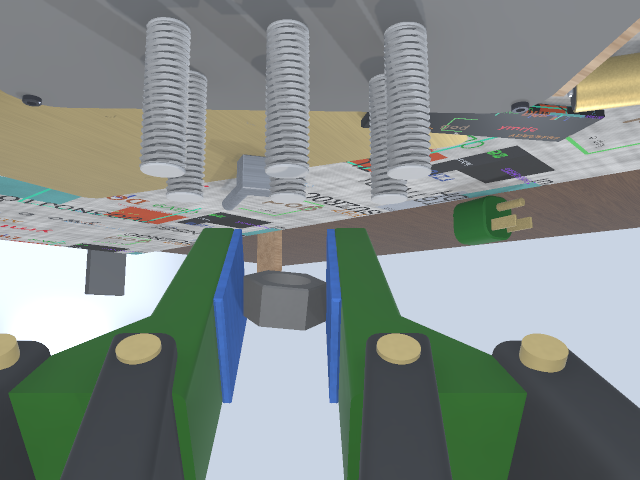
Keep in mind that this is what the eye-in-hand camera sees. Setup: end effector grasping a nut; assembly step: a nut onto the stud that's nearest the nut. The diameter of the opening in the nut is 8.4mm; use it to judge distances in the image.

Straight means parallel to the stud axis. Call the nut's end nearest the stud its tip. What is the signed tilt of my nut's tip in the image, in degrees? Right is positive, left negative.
5°

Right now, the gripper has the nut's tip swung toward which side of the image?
Right

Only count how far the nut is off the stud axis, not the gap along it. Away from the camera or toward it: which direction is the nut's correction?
Toward the camera.

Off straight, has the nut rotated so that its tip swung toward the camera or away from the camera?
Toward the camera

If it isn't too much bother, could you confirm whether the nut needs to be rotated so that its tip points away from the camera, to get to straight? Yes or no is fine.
Yes

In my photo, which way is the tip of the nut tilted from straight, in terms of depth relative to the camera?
Toward the camera
